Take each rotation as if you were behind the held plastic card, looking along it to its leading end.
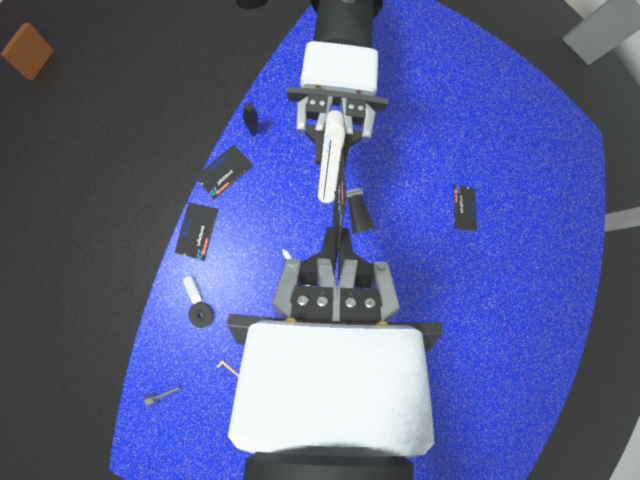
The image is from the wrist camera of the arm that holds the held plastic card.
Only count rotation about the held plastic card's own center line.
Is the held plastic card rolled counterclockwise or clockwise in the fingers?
Clockwise
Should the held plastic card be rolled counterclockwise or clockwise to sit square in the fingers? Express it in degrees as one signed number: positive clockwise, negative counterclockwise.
-5
